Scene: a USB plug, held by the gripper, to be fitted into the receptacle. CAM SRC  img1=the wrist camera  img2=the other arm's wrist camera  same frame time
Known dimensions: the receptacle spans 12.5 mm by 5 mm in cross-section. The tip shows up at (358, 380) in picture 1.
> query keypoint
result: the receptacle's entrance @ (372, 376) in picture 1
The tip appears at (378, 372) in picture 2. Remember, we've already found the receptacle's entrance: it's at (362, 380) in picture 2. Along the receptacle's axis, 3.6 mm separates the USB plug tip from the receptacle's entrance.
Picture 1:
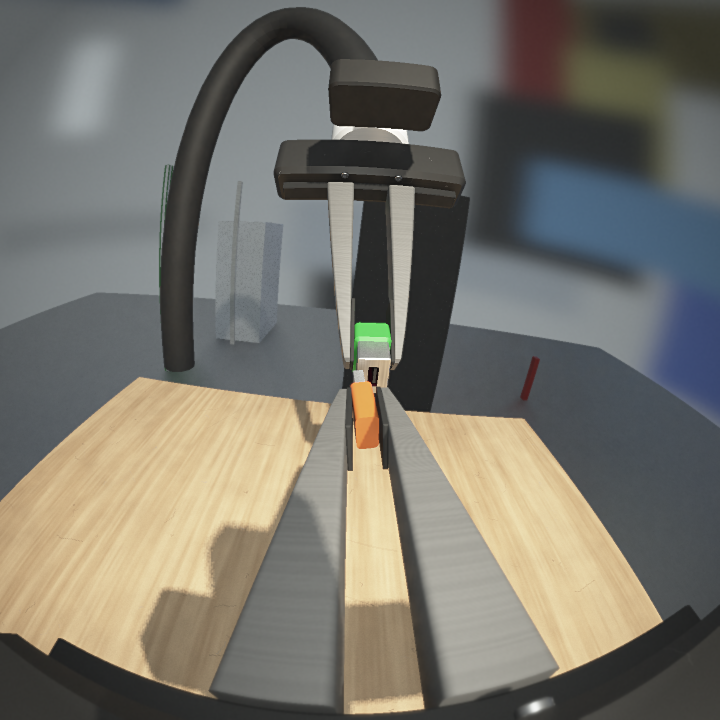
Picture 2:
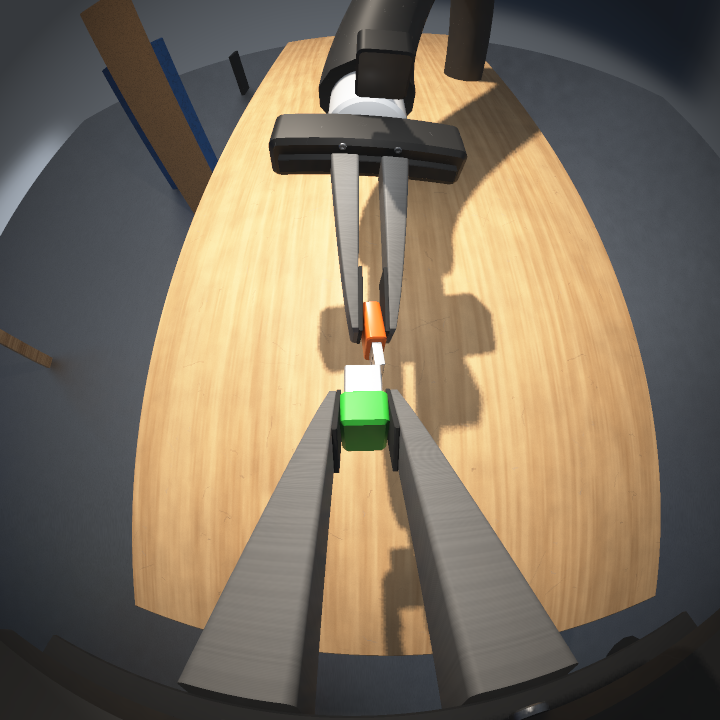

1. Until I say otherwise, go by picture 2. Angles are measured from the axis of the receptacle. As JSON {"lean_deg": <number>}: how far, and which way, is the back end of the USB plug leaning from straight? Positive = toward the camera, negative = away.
{"lean_deg": 7}
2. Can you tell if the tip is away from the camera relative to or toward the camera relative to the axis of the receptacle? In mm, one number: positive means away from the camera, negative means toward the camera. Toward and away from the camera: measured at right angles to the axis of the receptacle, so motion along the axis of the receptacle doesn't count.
-0.7
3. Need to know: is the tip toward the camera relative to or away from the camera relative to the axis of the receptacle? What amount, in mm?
0.7 mm toward
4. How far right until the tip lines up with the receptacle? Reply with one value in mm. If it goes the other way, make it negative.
-7.0
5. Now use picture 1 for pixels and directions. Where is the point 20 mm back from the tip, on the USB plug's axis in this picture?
(363, 410)
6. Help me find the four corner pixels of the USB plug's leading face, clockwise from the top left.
(352, 370), (362, 369), (363, 389), (353, 390)
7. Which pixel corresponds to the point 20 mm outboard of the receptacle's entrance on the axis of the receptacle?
(375, 409)
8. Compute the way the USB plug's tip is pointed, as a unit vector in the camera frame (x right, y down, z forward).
[-0.11, -0.56, 0.82]
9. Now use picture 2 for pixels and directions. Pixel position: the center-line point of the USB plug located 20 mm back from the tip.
(372, 335)
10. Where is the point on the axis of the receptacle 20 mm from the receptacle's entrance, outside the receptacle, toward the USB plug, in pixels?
(361, 346)
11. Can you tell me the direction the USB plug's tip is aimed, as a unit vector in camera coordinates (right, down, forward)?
[0.10, 0.83, -0.55]
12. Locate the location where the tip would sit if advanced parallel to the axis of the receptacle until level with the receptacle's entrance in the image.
(379, 379)
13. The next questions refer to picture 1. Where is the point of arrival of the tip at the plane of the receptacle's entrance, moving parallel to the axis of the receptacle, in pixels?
(358, 375)
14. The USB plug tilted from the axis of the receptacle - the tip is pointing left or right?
left
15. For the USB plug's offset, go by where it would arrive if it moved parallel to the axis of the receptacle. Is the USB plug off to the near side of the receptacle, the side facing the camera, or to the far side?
near
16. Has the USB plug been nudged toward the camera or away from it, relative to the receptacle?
Toward it
